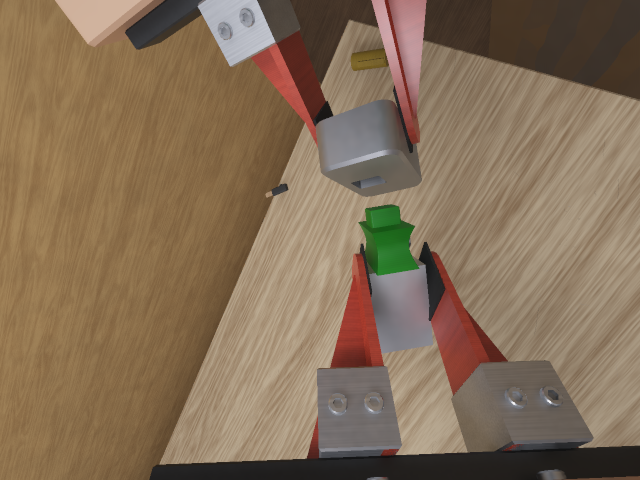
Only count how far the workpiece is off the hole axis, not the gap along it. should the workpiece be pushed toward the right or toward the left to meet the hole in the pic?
toward the left
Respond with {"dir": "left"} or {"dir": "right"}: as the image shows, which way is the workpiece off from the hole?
{"dir": "right"}
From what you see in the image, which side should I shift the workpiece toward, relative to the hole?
The left
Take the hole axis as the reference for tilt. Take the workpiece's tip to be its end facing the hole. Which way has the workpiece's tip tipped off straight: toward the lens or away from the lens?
Toward the lens, by 18°.
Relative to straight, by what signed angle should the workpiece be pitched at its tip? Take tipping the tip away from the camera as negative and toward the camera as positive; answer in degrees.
-18°
